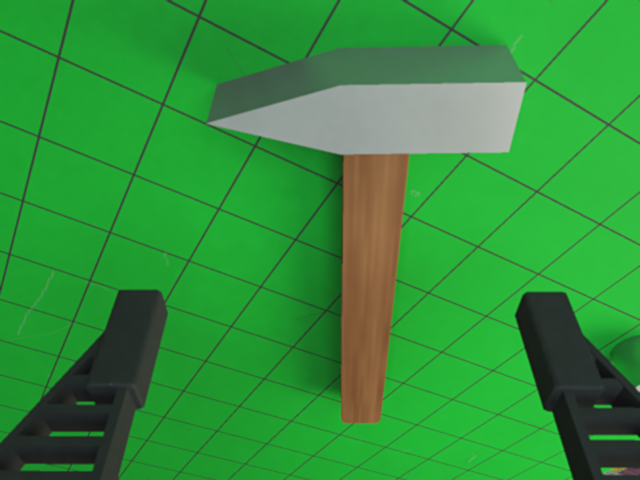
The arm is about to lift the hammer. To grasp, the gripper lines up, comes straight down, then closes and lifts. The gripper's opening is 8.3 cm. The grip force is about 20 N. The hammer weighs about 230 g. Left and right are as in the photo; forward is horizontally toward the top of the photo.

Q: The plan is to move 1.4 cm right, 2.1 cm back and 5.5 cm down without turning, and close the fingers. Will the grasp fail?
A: No.

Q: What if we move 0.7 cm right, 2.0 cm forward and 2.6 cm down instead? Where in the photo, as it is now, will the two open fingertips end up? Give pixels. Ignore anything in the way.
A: (198, 168) and (537, 169)

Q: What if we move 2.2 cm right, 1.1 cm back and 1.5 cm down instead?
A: (265, 285) and (574, 287)

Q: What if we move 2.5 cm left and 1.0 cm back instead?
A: (73, 327) and (407, 329)

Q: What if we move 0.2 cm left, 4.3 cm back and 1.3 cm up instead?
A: (179, 438) and (484, 440)
